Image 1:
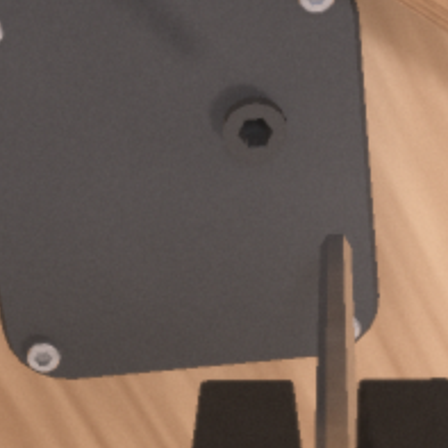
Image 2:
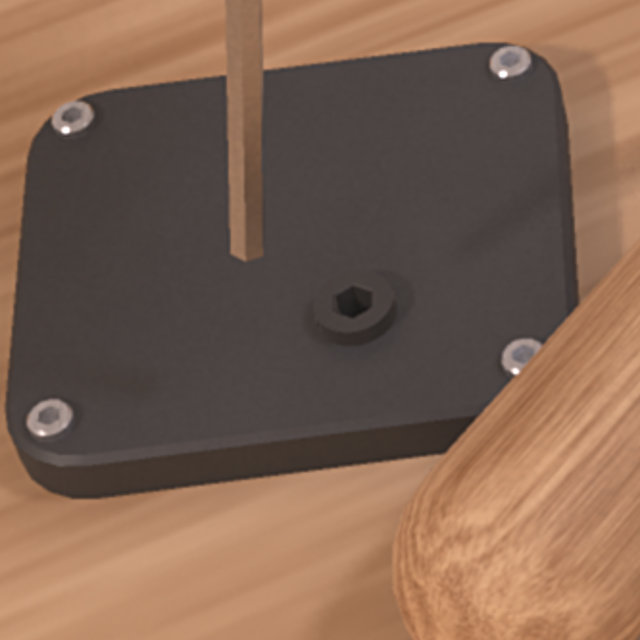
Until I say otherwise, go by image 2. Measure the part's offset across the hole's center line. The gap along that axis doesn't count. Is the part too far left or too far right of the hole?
left
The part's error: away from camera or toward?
Toward the camera.
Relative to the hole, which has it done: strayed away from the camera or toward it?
toward
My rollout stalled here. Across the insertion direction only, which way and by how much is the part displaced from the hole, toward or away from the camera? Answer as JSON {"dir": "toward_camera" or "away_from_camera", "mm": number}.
{"dir": "toward_camera", "mm": 6}
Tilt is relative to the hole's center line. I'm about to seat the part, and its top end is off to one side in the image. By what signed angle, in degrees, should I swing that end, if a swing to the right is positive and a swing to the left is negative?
-12°
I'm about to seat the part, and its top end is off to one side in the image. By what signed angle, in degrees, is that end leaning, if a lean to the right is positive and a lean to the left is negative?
12°
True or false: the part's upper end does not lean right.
false
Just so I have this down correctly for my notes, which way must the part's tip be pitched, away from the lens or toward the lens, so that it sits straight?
Away
